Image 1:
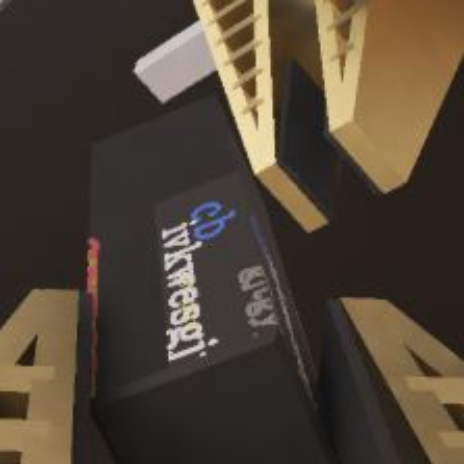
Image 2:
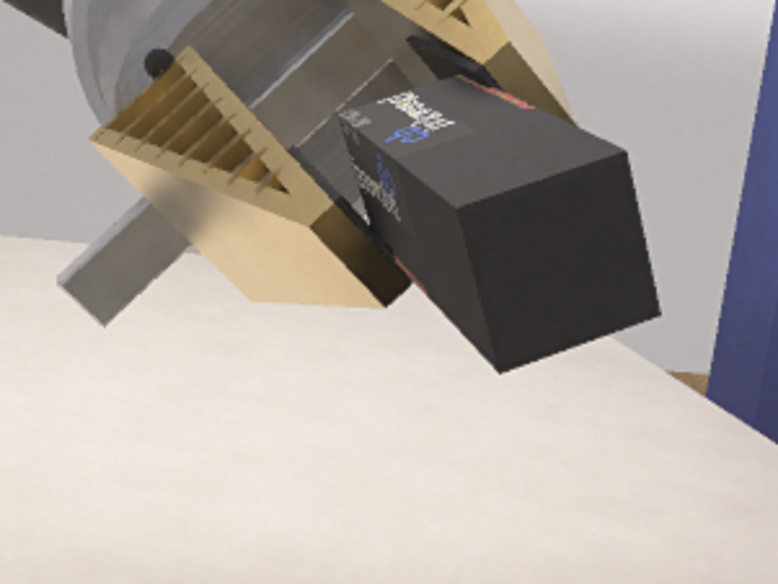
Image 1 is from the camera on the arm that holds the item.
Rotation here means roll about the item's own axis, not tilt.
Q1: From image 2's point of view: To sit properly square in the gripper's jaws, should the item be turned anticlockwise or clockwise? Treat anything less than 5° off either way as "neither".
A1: anticlockwise
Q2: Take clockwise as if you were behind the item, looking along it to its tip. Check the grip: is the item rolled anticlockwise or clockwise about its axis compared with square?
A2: anticlockwise
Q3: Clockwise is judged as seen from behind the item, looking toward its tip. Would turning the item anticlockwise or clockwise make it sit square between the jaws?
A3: clockwise
